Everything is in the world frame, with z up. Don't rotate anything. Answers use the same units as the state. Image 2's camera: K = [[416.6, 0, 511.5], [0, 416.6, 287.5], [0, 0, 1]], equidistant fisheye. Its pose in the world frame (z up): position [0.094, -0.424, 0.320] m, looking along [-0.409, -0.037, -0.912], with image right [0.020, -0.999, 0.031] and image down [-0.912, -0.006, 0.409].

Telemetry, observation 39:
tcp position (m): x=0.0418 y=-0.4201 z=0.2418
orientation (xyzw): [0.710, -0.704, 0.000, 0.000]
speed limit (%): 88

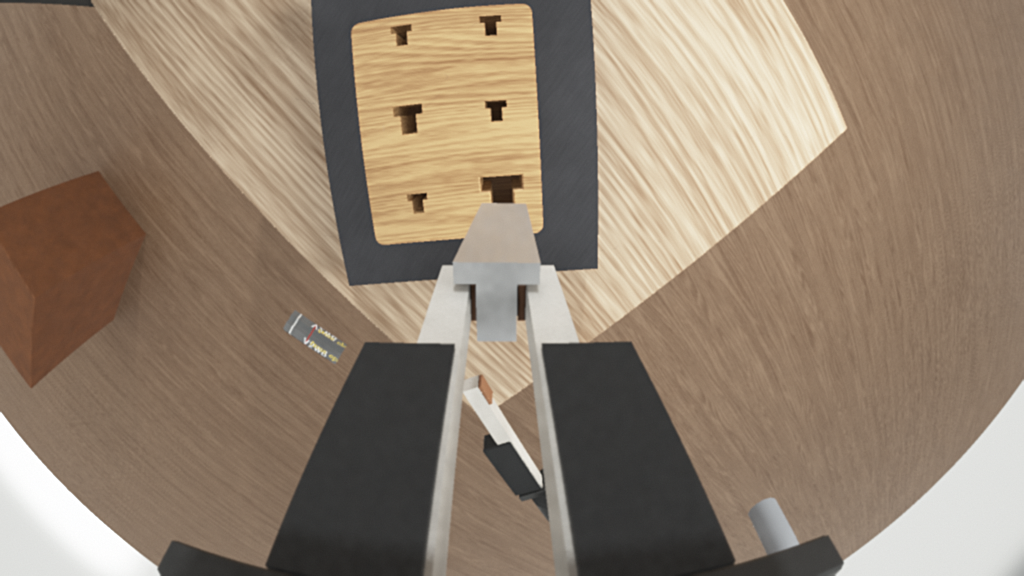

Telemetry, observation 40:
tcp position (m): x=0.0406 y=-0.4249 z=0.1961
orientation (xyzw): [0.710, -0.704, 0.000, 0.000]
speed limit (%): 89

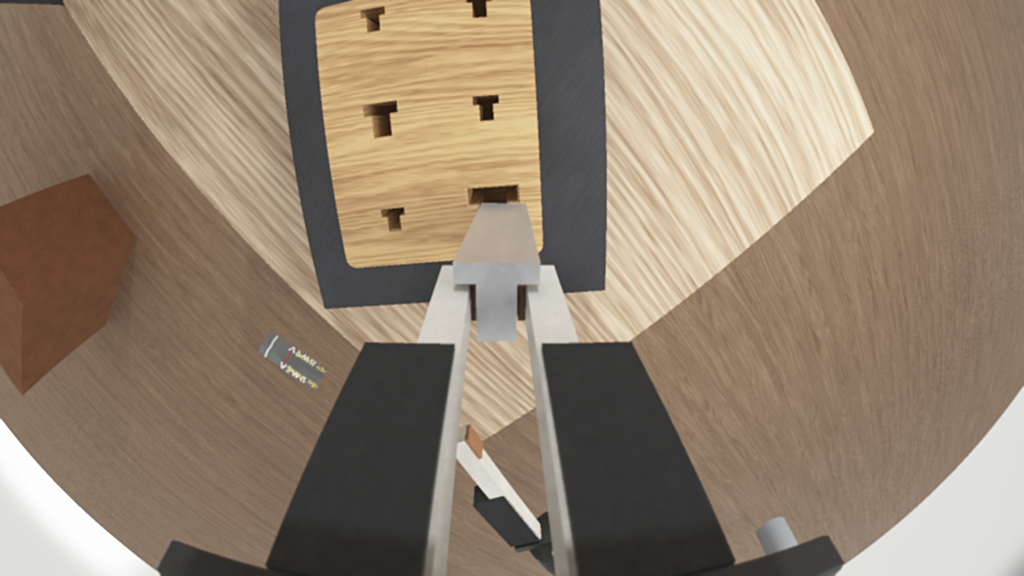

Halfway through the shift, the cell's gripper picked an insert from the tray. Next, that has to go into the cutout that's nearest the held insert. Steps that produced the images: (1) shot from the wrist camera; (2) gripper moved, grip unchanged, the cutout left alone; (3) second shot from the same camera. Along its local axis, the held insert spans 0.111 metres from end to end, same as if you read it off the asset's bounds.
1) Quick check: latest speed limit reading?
89%
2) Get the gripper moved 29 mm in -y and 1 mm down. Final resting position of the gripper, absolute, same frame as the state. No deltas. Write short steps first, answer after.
Now at x=0.0406 y=-0.4249 z=0.1961
Move by x=0.0000 y=-0.0290 z=-0.0010
x: 0.0406 + 0.0000 = 0.0406
y: -0.4249 - 0.0290 = -0.4539
z: 0.1961 - 0.0010 = 0.1951
Answer: x=0.0406 y=-0.4539 z=0.1951
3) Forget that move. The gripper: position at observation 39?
x=0.0418 y=-0.4201 z=0.2418
